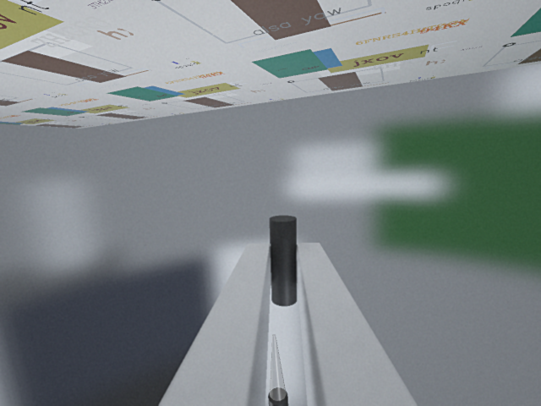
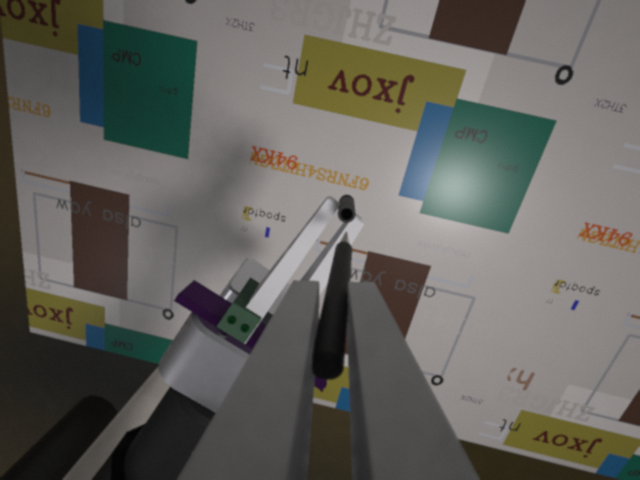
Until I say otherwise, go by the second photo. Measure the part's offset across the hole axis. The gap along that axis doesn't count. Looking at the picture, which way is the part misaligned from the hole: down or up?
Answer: Down
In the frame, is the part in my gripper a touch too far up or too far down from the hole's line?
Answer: down
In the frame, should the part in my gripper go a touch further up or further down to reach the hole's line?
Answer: up
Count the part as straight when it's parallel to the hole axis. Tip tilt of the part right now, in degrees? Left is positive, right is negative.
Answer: -2°
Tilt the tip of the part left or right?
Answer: Left
